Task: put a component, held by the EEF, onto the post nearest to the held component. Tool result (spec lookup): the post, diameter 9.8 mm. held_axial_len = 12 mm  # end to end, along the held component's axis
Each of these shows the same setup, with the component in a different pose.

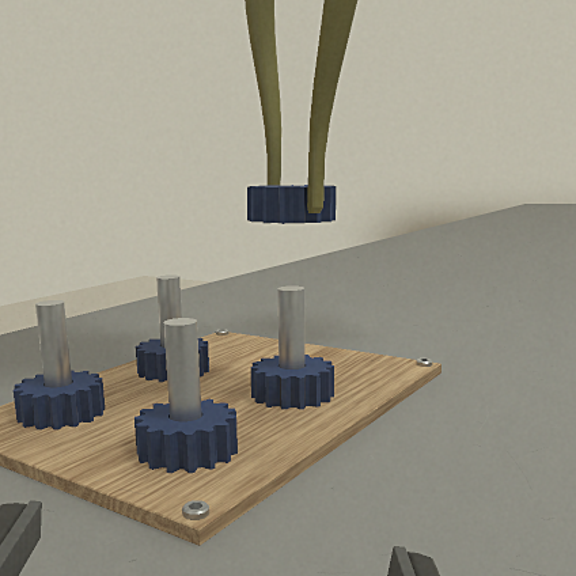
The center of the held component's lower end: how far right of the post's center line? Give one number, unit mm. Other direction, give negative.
0.4
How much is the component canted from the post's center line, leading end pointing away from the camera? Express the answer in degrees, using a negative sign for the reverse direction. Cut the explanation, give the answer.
0
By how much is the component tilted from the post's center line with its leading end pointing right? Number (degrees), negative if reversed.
-1

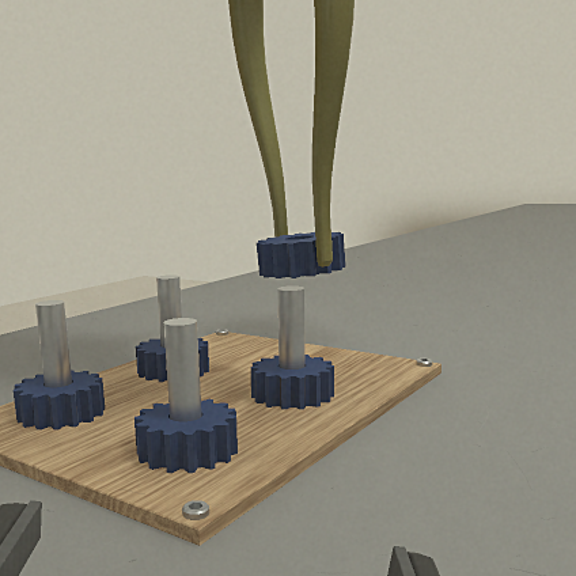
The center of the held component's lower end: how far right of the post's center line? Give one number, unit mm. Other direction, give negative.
4.1
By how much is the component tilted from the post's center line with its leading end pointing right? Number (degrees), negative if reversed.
4

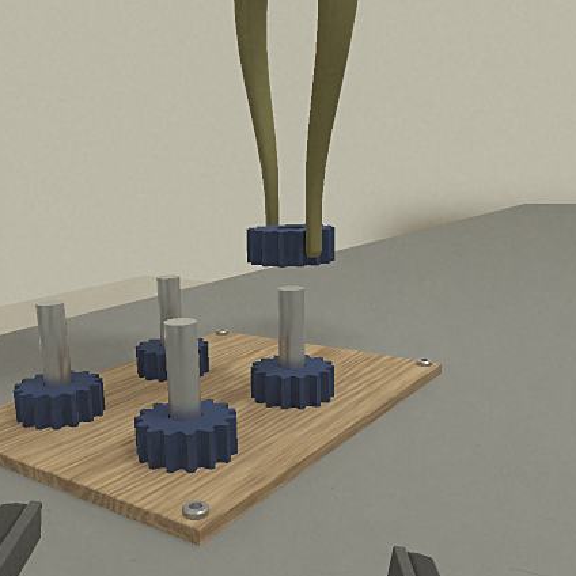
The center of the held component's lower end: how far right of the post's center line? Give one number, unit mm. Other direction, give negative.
0.0
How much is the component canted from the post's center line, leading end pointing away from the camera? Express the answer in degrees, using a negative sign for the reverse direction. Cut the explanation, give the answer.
0
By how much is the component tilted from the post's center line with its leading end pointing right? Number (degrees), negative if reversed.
0

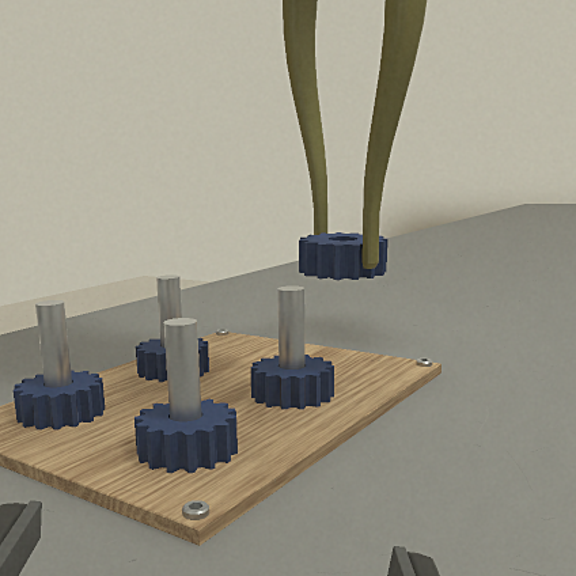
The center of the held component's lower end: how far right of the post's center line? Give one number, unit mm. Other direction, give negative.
18.4
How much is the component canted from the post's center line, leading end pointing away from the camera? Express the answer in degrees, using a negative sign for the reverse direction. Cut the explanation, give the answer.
2
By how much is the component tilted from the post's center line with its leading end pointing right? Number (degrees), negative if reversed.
-1
